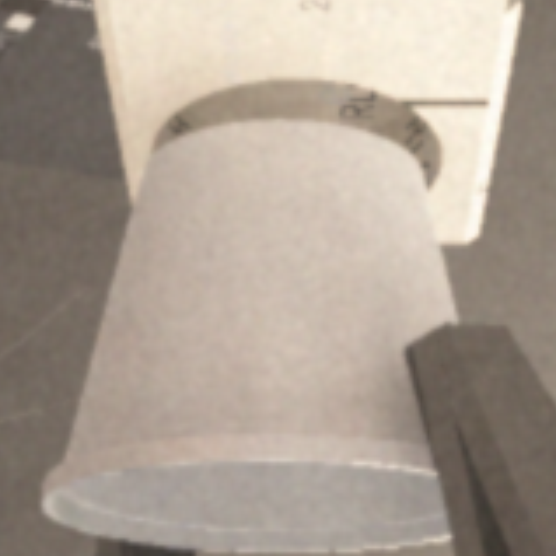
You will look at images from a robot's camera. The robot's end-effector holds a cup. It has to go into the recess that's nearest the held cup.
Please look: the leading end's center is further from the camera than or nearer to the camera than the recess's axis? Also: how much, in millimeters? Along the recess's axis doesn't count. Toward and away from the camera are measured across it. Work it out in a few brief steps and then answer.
Leading end at [282, 181], recess at [297, 162]
Gap along the axis ≈ 3.4 mm
Pushed straight in, it lands at [283, 157]
Its miss has a component of 5.5 px nearer to the camera
Scale that way ≈ 4.13 px/mm
Offset = 5.5 / 4.13 = 1.3 mm
Final answer: Nearer, 1.3 mm
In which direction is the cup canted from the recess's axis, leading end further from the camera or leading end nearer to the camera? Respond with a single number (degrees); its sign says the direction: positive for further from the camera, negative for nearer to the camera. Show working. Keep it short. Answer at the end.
Leading end at [282, 181]
30 mm back along its center line: [278, 449]
If it were straight, that would be at [278, 438]
The difference has a component of 13.1 px further from the camera
At about 3.49 px/mm, that's 13.1 / 3.49 = 3.8 mm
Its rear end leans asin(3.8 / 30) = 7° that way, so its leading end points nearer to the camera
Final answer: -7
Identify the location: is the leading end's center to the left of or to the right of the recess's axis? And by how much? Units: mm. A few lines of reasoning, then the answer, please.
Leading end at [282, 181], recess at [297, 162]
Gap along the axis ≈ 3.4 mm
Pushed straight in, it lands at [283, 157]
Its miss has a component of 13.9 px to the left
Scale that way ≈ 7.72 px/mm
Offset = 13.9 / 7.72 = 1.8 mm
Final answer: Left, 1.8 mm
